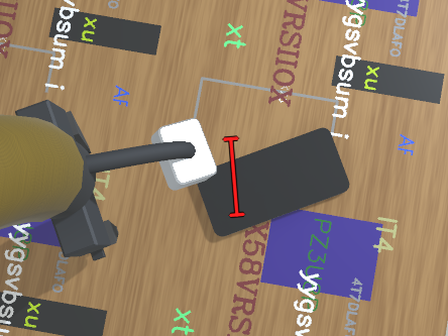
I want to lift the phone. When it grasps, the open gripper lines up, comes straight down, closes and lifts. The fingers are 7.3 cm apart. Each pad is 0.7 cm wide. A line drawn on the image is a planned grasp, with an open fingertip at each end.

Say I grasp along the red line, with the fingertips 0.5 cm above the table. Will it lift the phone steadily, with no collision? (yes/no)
no
